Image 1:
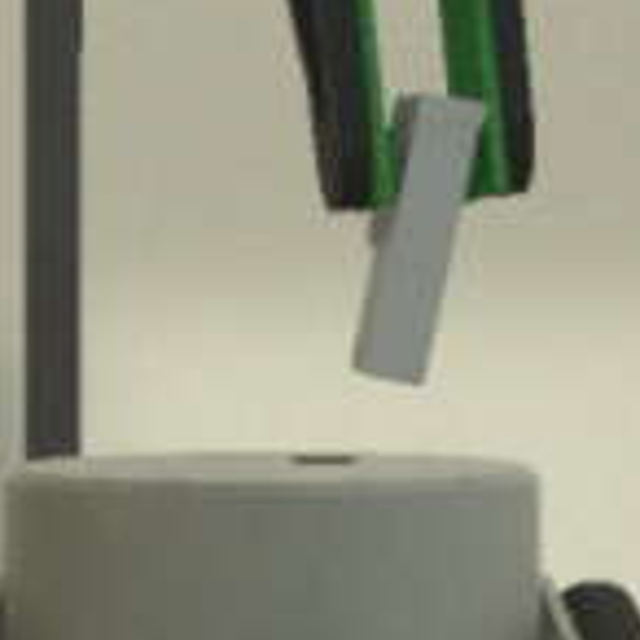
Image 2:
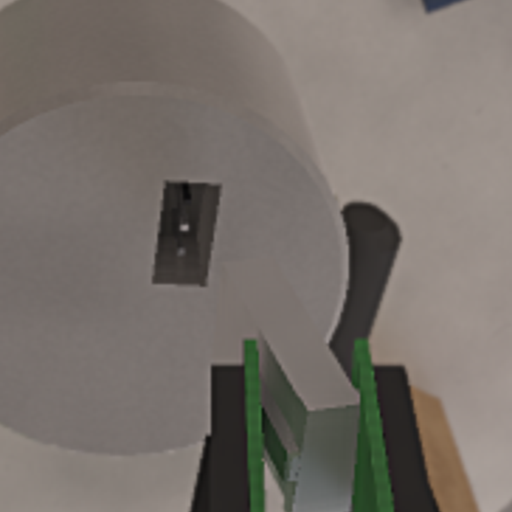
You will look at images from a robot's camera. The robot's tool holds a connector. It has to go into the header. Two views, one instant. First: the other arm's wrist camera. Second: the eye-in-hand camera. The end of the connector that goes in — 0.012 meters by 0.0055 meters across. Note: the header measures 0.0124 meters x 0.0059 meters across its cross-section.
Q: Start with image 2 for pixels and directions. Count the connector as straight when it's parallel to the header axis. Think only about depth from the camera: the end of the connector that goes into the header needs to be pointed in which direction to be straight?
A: Away from the camera
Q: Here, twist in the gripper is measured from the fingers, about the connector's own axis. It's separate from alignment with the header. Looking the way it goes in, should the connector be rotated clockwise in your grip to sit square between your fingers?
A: No
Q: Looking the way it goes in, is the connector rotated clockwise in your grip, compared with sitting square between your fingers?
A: Yes
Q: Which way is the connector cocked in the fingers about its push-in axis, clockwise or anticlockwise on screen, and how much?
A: clockwise, 5°
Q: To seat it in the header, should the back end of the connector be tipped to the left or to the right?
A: left
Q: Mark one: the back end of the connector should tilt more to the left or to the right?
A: left
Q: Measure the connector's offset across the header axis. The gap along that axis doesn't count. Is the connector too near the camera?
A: No
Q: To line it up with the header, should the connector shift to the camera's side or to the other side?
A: the camera's side
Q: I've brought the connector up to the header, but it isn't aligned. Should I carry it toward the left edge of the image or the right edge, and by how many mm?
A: The left edge, 4 mm
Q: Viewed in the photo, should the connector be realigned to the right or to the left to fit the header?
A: Left
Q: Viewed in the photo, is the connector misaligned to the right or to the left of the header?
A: Right
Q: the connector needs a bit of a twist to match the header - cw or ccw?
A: cw
